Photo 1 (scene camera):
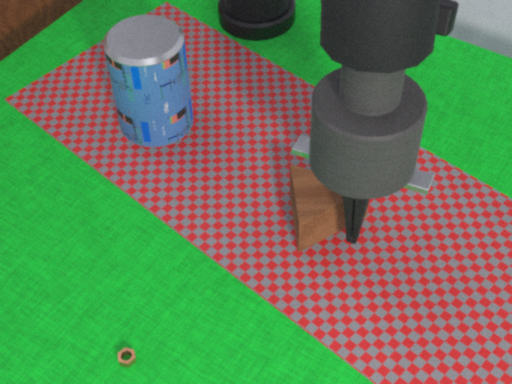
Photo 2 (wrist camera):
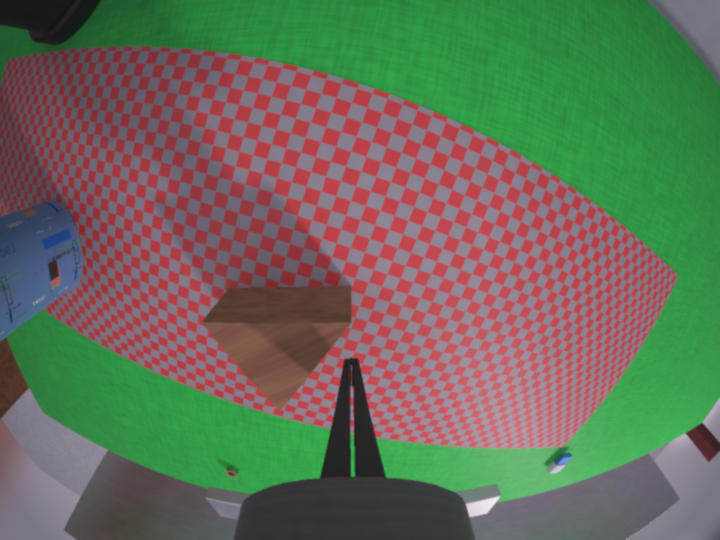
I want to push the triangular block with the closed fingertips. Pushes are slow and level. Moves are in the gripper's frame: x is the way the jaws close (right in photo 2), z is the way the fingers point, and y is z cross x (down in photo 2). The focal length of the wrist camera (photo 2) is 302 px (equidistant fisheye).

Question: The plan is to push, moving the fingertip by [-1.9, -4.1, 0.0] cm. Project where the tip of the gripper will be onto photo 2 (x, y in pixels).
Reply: [315, 301]

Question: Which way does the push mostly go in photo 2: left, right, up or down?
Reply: up

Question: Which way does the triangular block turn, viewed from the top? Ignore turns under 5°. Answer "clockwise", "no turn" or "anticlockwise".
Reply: anticlockwise
